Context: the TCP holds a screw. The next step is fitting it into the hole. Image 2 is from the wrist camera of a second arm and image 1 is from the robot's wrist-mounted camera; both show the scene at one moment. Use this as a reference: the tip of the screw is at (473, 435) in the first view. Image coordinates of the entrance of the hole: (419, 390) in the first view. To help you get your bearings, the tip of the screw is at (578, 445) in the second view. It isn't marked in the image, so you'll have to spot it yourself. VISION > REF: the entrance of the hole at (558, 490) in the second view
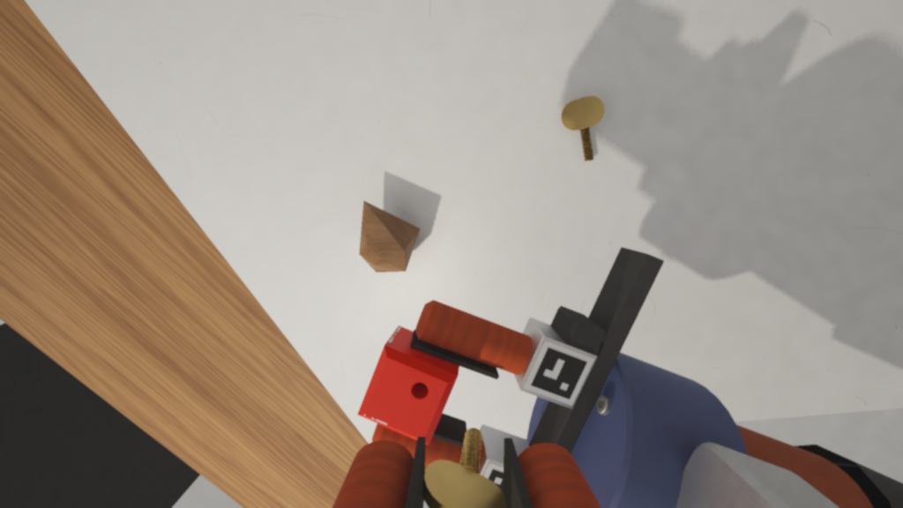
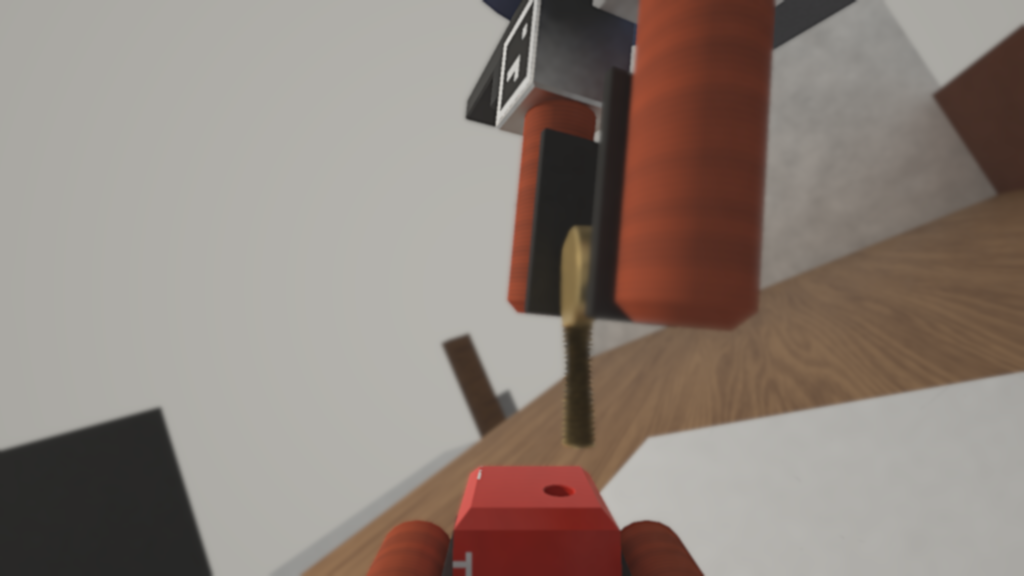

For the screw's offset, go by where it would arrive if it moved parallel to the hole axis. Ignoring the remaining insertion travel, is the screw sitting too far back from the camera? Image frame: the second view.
No.
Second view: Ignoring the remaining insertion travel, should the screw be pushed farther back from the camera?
Yes.
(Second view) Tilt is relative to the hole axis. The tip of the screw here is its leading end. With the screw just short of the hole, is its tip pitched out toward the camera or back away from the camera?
Out toward the camera
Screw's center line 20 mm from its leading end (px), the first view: (464, 498)
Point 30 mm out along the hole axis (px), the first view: (393, 471)
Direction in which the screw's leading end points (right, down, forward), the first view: [0.14, -0.06, 0.99]
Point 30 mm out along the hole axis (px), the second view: (556, 291)
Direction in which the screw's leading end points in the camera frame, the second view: [-0.02, 0.98, -0.19]
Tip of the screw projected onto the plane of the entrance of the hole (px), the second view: (580, 541)
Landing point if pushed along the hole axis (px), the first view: (474, 410)
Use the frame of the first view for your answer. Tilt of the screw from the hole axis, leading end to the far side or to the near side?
Far side
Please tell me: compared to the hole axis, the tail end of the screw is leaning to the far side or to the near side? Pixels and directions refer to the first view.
Near side
